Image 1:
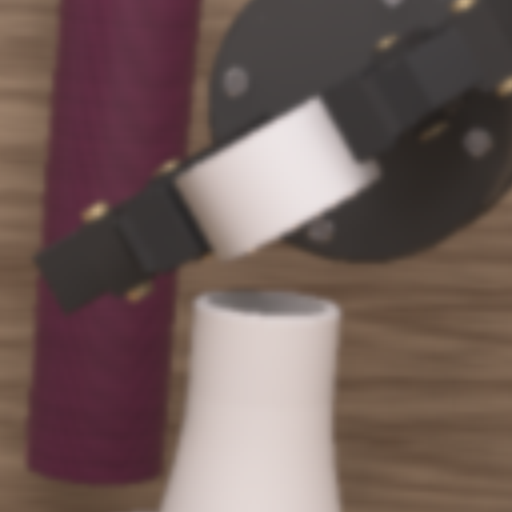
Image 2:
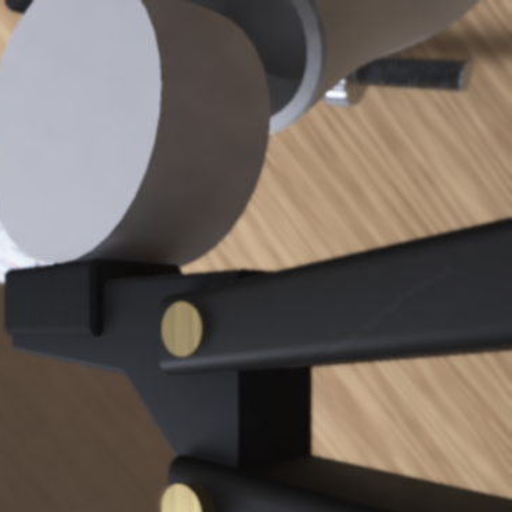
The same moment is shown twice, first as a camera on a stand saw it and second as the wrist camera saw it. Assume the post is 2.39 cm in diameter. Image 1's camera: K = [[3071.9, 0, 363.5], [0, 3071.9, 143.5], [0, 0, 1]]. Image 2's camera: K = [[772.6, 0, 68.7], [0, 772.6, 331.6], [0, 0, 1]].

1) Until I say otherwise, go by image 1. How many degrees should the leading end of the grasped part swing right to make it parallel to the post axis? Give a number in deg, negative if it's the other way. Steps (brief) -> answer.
Leading end at [302, 219]
10 mm back along its center line: [272, 165]
If it were straight, that would be at [307, 158]
The difference has a component of 34.5 px left
At about 6.17 px/mm, that's 34.5 / 6.17 = 5.6 mm
Its back end leans asin(5.6 / 10) = 34° that way, so its leading end points right
Final answer: -34
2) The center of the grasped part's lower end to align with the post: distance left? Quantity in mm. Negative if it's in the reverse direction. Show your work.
Leading end at [302, 219], post at [267, 304]
Gap along the axis ≈ 15.1 mm
Pushed straight on, it lands at [295, 310]
Its miss has a component of 28.5 px right
Scale that way ≈ 6.11 px/mm
Offset = 28.5 / 6.11 = 4.7 mm
Final answer: 4.7
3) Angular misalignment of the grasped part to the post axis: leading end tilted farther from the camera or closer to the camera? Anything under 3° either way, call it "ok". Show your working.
If it were straight, the grasped part would be seen about 81° from end-on
It's seen about 88° from end-on
Its back end leans 88 - 81 = 7° farther from the camera, so its leading end points closer to the camera
Final answer: Closer
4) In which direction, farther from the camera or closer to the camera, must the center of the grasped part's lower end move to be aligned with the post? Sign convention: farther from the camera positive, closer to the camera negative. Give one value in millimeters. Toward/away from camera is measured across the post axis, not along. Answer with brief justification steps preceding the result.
Image 1: leading end at [302, 219], post at [267, 304]
Image 2: leading end at [167, 143], post at [233, 47]
Let g be the gap along the axis, d the offset away from image 1's camera, and s the offset to the right in image 1
s ≈ 4.7 mm
In image 1 it looks 14.2 mm out along the axis: 0.98 g + 0.19 d = 14.2
In image 2 it looks 11.6 mm out along the axis: 0.6 g - 0.8 d + 0.01 s = 11.6
Solving: g = 15.1 mm, d = -3.1 mm
Final answer: 3.1
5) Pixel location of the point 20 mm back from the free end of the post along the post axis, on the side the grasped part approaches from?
[276, 184]
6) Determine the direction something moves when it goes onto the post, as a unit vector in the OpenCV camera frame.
[-0.08, 0.99, 0.13]
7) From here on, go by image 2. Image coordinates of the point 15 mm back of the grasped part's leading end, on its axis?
[66, 122]
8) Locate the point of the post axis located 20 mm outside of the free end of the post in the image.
[137, 115]
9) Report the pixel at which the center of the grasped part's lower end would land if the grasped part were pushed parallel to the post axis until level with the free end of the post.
[235, 91]
